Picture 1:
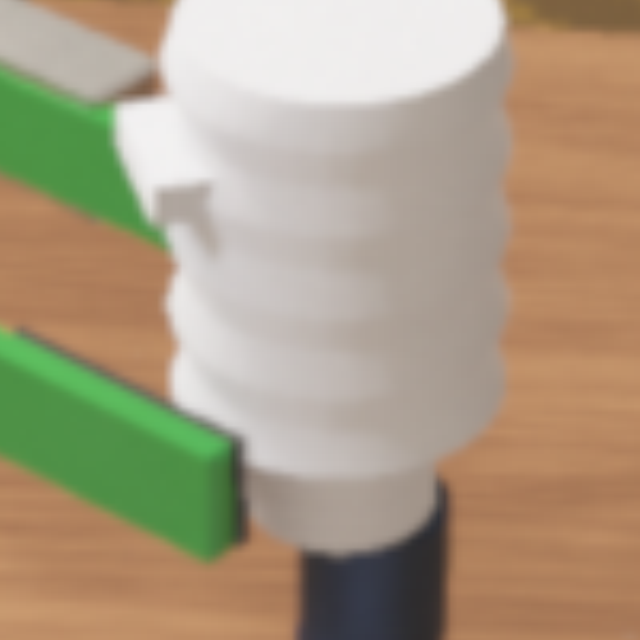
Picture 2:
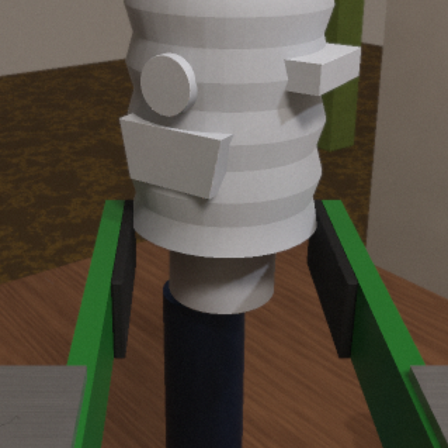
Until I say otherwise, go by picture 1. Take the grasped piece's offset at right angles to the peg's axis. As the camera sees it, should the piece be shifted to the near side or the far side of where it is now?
the far side
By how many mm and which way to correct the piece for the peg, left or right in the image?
5 mm right
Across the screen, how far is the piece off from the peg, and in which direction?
5 mm to the left
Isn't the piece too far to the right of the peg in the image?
No
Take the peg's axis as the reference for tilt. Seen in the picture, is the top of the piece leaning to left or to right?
left
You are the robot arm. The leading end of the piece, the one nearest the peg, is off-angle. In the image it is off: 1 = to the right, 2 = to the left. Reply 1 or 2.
1
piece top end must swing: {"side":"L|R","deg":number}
{"side":"R","deg":2}
